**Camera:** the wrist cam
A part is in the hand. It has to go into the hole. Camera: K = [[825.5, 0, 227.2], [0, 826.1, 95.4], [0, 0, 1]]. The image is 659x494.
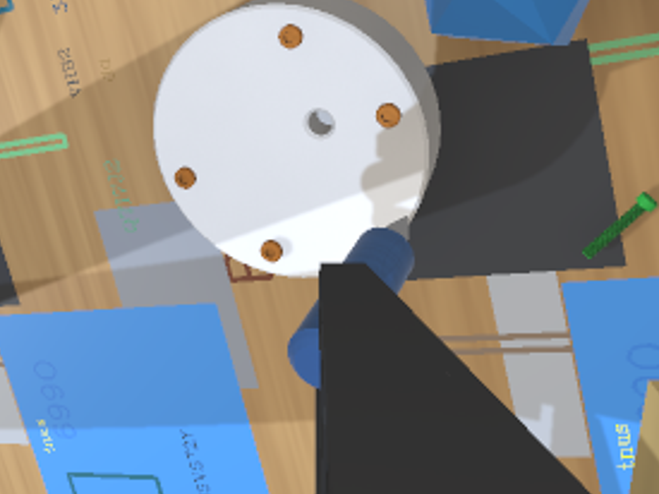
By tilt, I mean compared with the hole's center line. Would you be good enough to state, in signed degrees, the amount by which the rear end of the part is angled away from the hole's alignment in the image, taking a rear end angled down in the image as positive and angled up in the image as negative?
+4°
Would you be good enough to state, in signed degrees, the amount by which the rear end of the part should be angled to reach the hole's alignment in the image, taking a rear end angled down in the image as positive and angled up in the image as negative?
-4°
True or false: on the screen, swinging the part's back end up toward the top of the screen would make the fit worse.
False
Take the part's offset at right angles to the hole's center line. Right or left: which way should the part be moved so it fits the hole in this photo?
left
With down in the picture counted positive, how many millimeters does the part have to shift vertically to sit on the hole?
-7.7 mm
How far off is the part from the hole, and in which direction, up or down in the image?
7.7 mm down
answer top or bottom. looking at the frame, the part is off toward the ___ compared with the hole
bottom
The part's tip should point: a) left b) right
a
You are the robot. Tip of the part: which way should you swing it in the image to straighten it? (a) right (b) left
b
